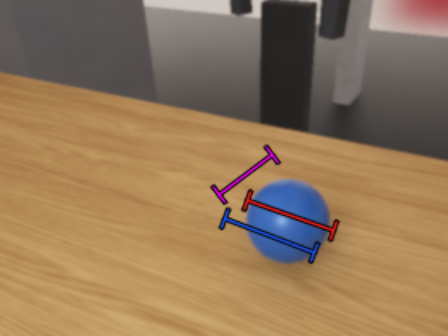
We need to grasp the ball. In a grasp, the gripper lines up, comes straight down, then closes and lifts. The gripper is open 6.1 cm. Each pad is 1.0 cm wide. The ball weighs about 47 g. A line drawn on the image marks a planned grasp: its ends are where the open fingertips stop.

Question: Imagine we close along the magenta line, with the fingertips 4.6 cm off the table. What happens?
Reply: The fingers miss it, and close on air.
